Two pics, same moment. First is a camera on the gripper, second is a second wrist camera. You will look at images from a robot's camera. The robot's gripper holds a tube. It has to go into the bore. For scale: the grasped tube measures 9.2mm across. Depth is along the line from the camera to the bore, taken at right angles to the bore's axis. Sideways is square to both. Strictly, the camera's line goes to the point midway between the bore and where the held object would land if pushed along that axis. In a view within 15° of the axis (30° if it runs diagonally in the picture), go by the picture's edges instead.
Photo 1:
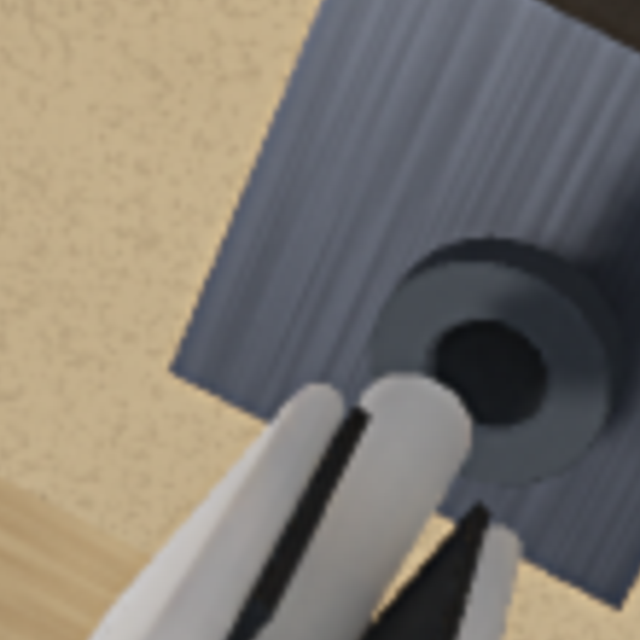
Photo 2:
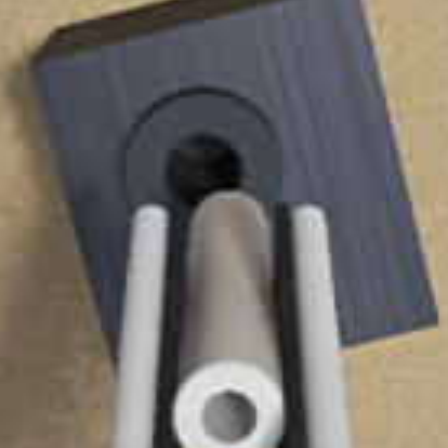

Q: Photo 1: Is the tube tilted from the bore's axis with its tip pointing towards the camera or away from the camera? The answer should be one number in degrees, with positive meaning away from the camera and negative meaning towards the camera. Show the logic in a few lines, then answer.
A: Tip at (415, 426)
20 mm back along its center line: (316, 582)
If it were straight, that would be at (313, 576)
The difference has a component of 3.0 px away from the camera
At about 11.46 px/mm, that's 3.0 / 11.46 = 0.3 mm
Its back end leans asin(0.3 / 20) = 1° that way, so its tip points towards the camera
=> -1
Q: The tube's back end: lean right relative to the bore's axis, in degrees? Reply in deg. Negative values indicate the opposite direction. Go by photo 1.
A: 1
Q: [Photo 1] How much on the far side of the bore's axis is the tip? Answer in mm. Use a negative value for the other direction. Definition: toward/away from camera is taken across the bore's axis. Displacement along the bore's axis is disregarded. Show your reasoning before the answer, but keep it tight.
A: Photo 1: tip at (415, 426), bore at (487, 377)
Photo 2: tip at (229, 227), bore at (203, 173)
Let g be the gap along the axis, d the offset away from photo 1's camera, and s the offset to the right in photo 1
s ≈ -2.7 mm
In photo 1 it looks 6.0 mm out along the axis: 0.58 g + 0.82 d + 0.01 s = 6.0
In photo 2 it looks 6.5 mm out along the axis: 0.28 g - 0.95 d + 0.14 s = 6.5
Solving: g = 14.6 mm, d = -2.9 mm
=> -2.9
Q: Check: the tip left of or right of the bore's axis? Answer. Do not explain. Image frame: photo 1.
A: Left
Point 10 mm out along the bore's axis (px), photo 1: (447, 440)
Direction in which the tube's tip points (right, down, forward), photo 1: [0.19, -0.38, 0.91]
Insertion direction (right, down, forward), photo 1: [0.20, -0.36, 0.91]
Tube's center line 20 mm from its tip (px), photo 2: (229, 289)
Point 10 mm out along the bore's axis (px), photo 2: (203, 196)
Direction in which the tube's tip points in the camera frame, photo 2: [0.01, -0.13, 0.99]
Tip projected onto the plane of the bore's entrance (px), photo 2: (226, 191)
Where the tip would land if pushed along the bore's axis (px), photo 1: (476, 335)
